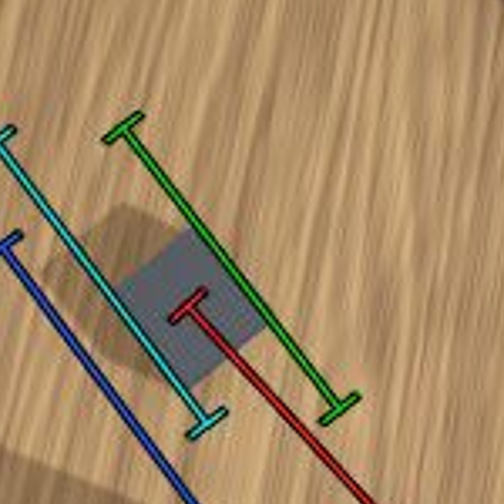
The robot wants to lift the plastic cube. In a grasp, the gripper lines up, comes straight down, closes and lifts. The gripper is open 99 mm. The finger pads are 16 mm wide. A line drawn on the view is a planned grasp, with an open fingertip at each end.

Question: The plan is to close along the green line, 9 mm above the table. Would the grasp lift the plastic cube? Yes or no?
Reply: Yes
